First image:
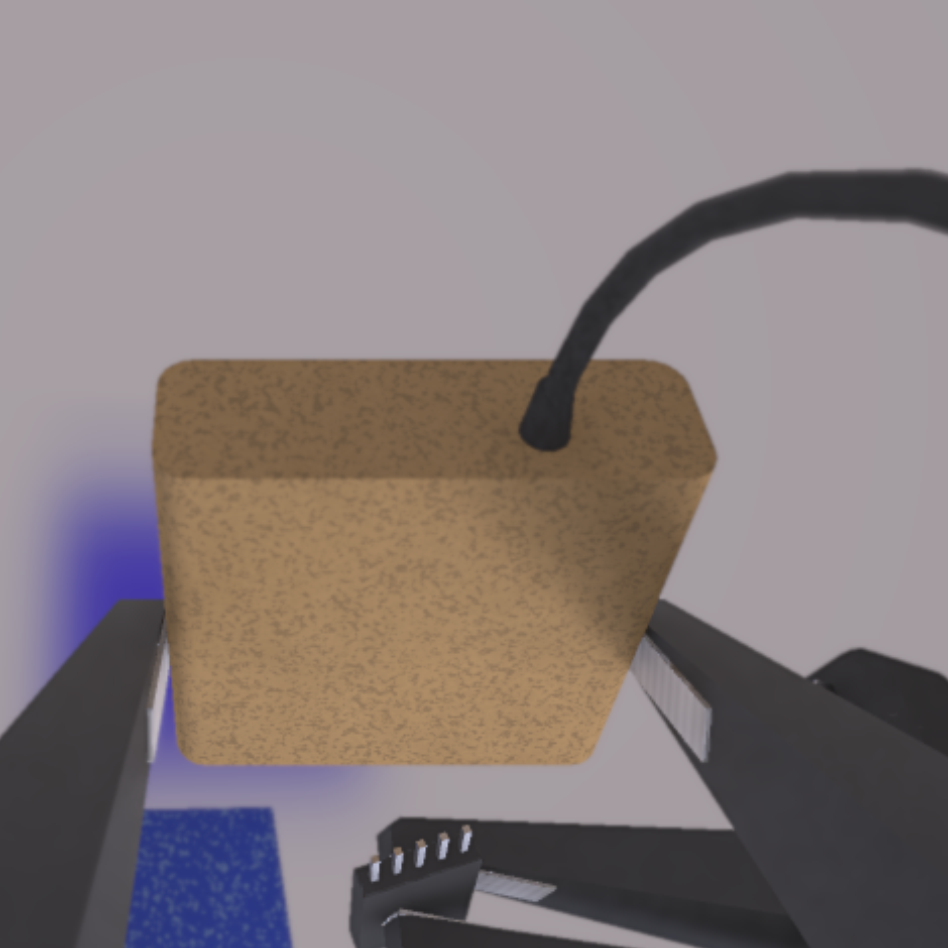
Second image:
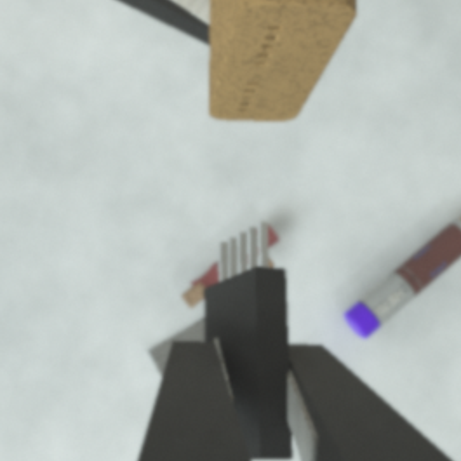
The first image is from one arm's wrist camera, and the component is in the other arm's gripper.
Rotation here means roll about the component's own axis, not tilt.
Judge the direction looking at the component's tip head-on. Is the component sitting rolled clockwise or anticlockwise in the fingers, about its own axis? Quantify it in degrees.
anticlockwise, 17°
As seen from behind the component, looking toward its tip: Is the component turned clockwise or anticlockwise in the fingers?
clockwise
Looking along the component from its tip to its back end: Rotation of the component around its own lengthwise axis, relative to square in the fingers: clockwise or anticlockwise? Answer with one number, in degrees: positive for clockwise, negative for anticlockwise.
-17
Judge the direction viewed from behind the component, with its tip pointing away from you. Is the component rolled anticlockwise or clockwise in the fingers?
clockwise
